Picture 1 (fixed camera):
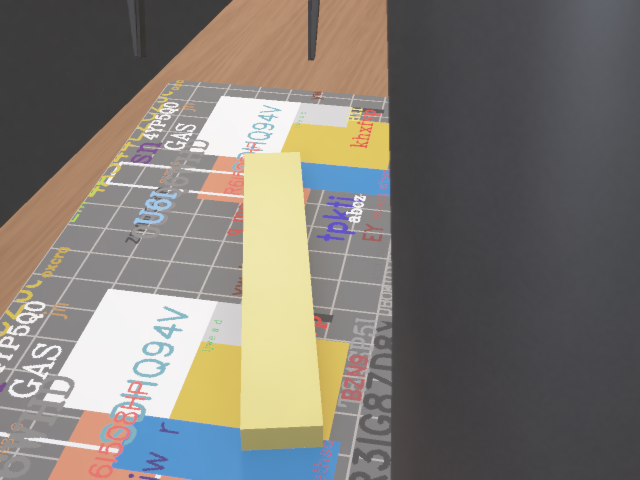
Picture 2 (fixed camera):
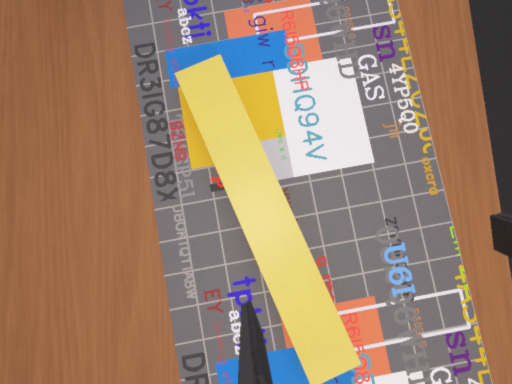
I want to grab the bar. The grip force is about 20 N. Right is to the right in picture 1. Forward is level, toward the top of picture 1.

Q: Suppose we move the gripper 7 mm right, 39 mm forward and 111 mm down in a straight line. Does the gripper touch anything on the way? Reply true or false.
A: false
